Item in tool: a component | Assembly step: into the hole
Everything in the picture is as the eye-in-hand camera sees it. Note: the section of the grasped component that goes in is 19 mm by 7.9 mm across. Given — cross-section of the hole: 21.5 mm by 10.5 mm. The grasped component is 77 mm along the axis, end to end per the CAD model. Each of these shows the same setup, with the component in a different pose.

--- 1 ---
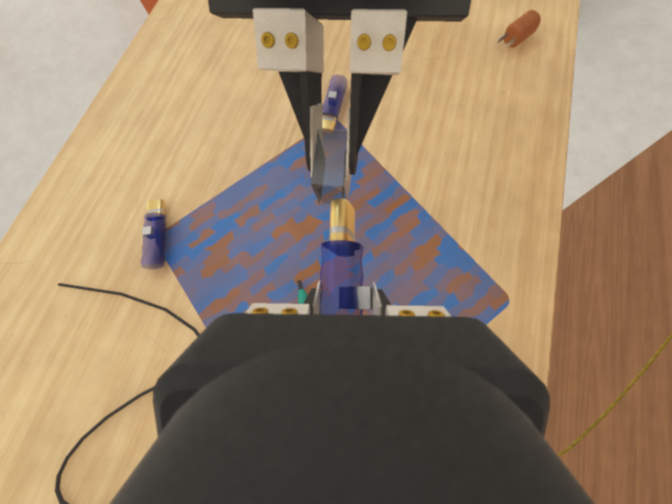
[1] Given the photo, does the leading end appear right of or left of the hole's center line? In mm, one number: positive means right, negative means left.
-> 6.0
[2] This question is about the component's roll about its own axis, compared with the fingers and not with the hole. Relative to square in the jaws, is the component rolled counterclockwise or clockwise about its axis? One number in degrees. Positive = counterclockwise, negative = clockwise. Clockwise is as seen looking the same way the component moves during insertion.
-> 16
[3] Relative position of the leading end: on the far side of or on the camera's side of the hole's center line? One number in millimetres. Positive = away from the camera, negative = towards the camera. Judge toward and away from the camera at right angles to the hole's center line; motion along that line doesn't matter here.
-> 3.2
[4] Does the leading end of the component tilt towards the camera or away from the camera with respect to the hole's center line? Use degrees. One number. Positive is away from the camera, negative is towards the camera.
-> 1
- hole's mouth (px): (330, 196)
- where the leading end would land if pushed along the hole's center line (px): (343, 200)

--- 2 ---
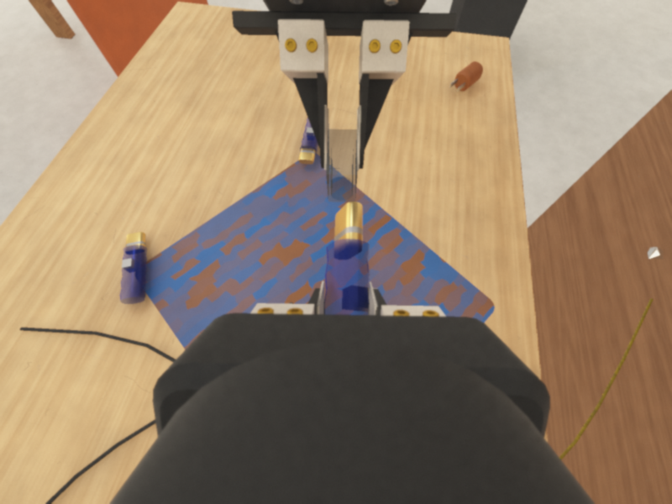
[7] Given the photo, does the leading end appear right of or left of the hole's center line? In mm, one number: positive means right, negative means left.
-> 3.3
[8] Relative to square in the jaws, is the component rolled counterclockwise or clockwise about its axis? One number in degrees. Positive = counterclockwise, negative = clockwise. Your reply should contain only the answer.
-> -25
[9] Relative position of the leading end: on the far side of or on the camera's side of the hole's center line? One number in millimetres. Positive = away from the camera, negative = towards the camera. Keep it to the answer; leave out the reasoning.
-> 1.8
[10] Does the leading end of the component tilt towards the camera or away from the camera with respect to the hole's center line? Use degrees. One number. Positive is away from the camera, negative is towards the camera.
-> 0
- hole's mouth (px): (341, 189)
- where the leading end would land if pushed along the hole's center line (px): (348, 191)

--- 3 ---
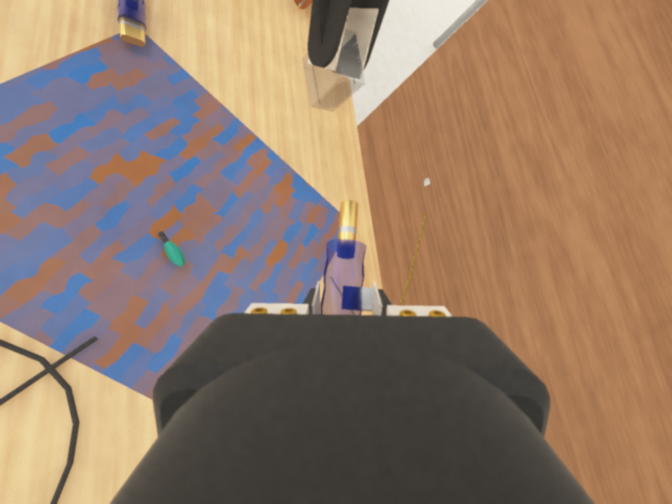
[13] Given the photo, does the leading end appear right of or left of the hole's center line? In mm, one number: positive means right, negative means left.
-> -3.7
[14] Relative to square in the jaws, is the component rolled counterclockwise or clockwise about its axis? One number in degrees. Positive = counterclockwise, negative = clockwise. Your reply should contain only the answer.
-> 0
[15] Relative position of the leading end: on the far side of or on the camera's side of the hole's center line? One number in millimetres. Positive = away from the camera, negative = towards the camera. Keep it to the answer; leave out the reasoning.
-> 1.7
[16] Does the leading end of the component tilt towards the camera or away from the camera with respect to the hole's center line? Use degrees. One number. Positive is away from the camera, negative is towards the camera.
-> 14
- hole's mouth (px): (336, 95)
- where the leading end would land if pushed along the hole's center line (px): (329, 99)

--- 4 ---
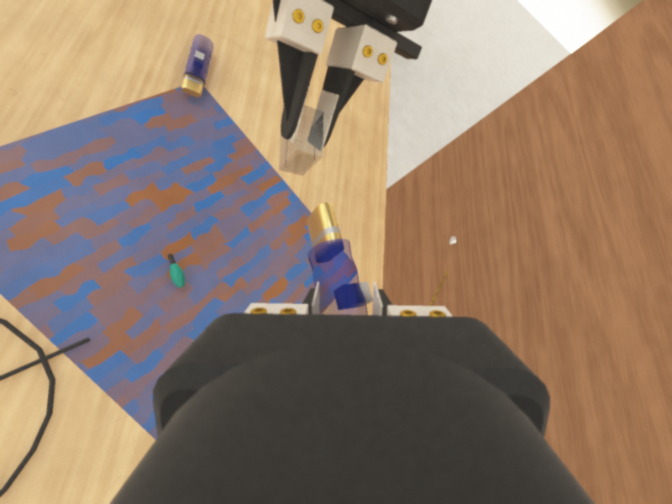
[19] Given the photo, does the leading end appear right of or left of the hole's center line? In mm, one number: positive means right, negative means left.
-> 10.0
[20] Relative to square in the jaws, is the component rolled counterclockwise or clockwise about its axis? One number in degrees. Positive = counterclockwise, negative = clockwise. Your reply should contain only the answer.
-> -29
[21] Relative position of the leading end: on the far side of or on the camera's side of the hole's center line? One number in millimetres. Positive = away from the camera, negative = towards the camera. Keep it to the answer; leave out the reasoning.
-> -8.8
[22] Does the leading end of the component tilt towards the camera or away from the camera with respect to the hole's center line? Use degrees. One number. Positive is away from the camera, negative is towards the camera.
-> 10
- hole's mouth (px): (299, 163)
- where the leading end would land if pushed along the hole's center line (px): (320, 156)

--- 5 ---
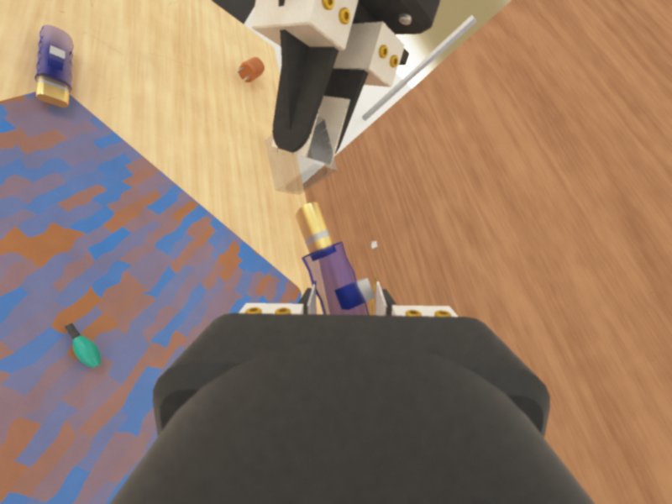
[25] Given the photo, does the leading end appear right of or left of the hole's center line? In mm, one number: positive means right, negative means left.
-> -2.8
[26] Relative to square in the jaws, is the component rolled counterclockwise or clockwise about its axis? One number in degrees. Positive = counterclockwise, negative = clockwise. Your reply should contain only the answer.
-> -20
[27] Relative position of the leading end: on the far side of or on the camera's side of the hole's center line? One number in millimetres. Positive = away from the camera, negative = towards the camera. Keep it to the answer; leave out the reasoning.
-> 2.7
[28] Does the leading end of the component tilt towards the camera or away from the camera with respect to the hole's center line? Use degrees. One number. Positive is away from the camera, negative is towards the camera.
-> -9
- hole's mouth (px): (305, 180)
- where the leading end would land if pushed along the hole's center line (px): (300, 184)

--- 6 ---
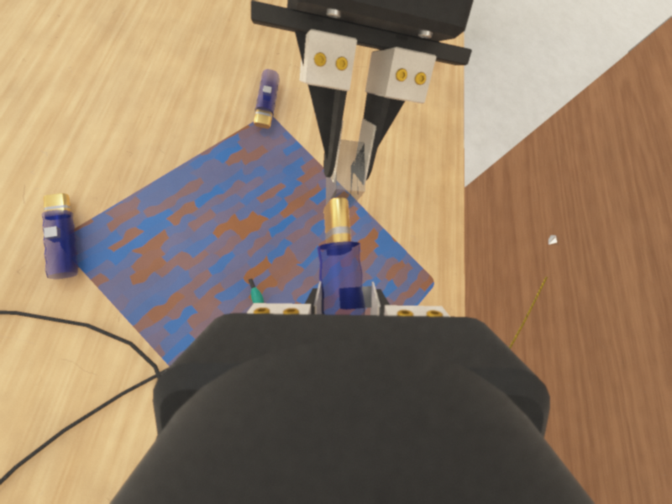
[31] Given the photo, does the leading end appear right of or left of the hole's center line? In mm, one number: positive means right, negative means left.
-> -4.1
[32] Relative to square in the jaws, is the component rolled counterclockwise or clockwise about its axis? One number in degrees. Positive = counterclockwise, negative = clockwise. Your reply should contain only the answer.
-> -16
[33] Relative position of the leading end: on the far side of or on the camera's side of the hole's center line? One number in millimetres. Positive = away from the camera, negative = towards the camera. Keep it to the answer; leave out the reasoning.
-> -14.9
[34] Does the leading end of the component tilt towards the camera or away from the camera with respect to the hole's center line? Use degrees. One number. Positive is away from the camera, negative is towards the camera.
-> -3
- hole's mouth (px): (344, 199)
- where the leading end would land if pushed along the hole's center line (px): (335, 187)

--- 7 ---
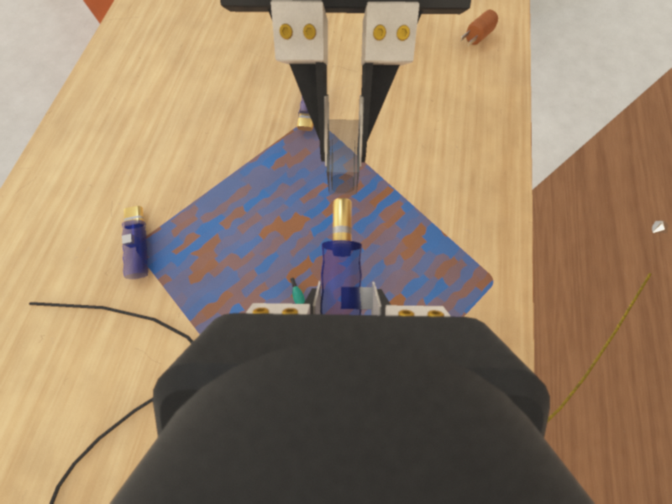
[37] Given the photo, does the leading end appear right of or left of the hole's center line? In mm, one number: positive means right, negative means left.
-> 0.0
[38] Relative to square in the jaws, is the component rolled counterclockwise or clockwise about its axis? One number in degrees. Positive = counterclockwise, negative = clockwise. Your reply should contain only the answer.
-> 0
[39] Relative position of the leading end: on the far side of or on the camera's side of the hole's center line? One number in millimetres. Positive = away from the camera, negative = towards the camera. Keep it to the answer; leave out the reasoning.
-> 0.0
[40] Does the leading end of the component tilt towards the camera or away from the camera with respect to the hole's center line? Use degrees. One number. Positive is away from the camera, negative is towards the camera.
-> 0
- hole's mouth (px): (342, 184)
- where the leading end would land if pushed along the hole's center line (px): (342, 184)
